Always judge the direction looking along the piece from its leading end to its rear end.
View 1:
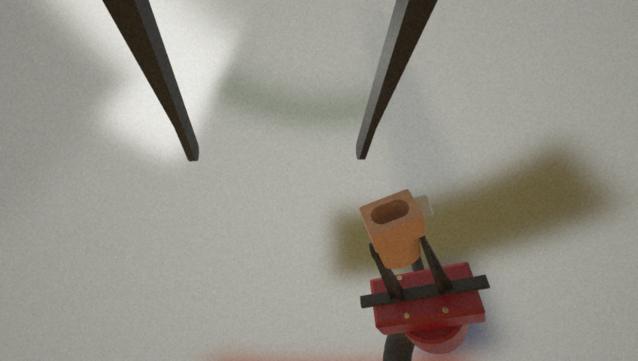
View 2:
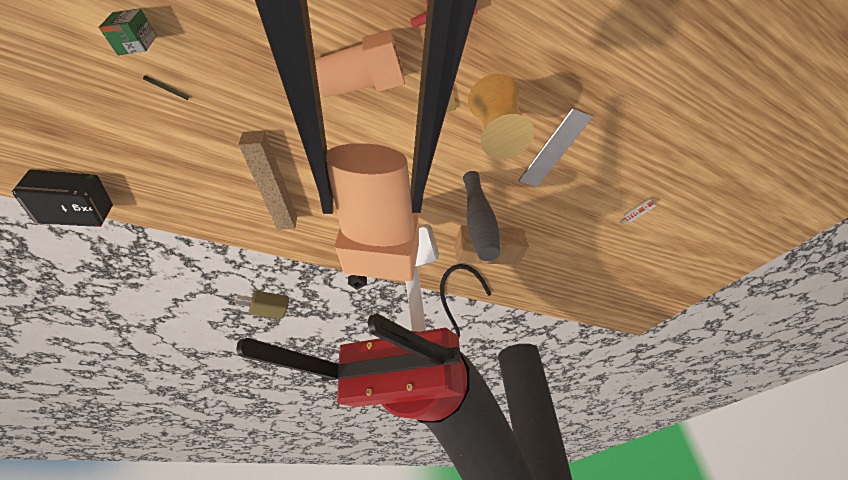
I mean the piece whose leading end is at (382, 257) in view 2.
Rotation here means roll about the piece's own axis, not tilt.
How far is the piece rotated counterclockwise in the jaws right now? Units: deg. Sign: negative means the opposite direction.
13
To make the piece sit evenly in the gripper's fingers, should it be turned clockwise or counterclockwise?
clockwise
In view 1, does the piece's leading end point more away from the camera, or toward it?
toward
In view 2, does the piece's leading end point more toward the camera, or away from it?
away
